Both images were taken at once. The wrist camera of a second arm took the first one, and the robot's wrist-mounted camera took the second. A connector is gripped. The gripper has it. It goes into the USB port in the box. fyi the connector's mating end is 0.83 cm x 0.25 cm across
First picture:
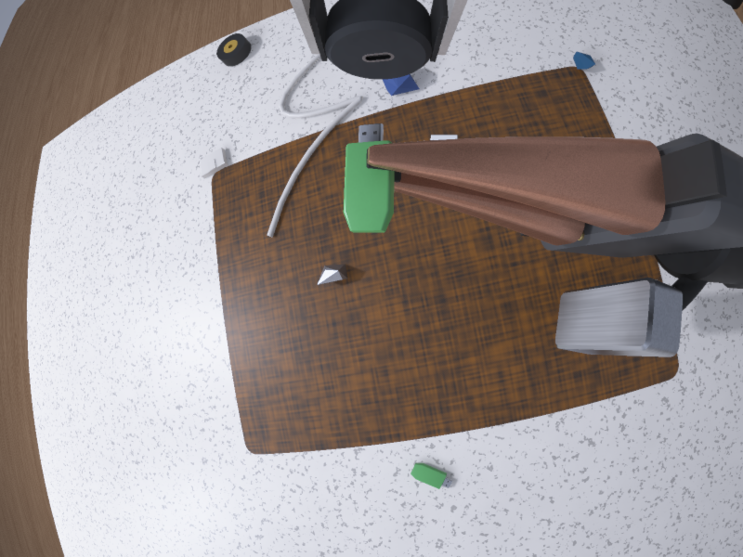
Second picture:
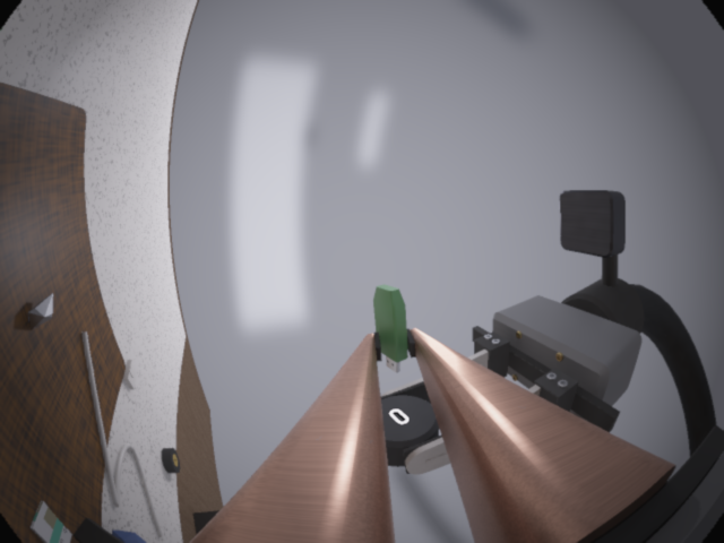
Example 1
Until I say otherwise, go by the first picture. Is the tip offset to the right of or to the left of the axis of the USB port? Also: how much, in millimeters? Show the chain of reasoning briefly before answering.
Tip at [371, 125], USB port at [378, 57]
Gap along the axis ≈ 26.4 mm
Pushed straight in, it lands at [373, 58]
Its miss has a component of 4.8 px to the left
Scale that way ≈ 2.89 px/mm
Offset = 4.8 / 2.89 = 1.7 mm
=> 1.7 mm left

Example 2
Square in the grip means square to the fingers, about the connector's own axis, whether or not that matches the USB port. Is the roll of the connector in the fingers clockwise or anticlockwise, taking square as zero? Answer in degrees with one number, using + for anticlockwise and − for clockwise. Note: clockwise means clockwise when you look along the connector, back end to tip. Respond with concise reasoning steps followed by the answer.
Across its tip, its midline runs from [359, 126] to [383, 124]
Square in the fingers, that would run from [358, 123] to [383, 126]
So it's rolled about 29° anticlockwise
=> +29

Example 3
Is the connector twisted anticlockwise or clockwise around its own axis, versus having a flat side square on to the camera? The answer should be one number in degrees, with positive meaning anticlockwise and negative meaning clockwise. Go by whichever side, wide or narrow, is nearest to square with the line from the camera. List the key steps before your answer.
Across its tip, its midline runs from [359, 126] to [383, 124]
Square to the camera, that would run from [358, 124] to [383, 125]
So it's rolled about 17° anticlockwise
=> +17
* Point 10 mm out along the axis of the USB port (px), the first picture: [377, 81]
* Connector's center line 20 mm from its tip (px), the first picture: [369, 182]
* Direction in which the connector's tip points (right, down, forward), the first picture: [0.03, -1.00, 0.02]
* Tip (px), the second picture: [393, 368]
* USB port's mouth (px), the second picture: [399, 416]
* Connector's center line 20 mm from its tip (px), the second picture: [390, 325]
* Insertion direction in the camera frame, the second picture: [0.10, 0.98, 0.18]
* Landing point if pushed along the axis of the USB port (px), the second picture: [395, 414]
